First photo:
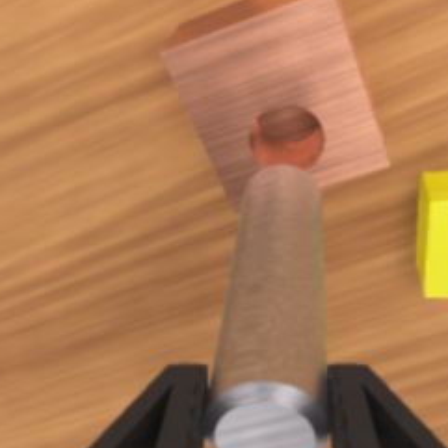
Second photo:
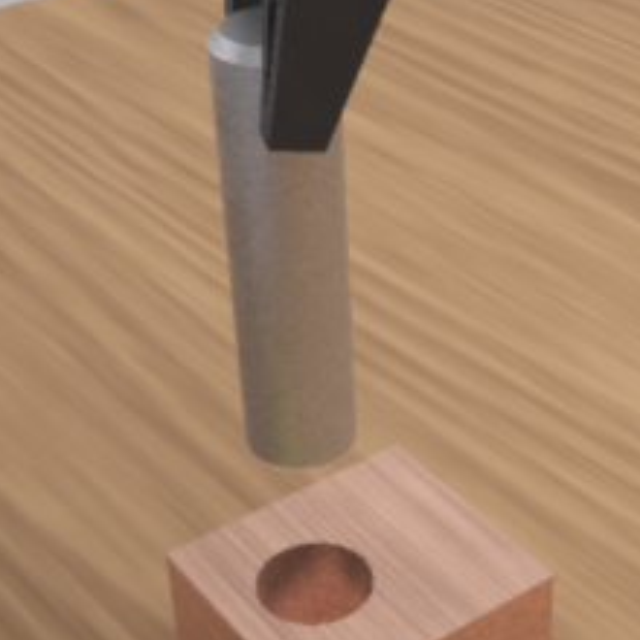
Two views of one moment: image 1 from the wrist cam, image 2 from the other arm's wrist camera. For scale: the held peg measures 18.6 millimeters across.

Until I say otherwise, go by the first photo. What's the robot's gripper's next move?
It's lined up and straight, so guide it straight in.
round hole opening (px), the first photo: (287, 140)
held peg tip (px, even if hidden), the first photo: (283, 195)
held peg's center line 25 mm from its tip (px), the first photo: (278, 253)
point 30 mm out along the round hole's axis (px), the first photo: (283, 189)
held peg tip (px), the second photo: (302, 442)
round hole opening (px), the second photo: (314, 582)
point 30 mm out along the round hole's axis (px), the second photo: (305, 452)
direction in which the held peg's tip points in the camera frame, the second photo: [0.00, 0.81, 0.59]
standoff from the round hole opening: 0.0324 m
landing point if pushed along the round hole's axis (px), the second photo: (312, 582)
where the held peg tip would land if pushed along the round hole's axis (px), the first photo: (286, 141)
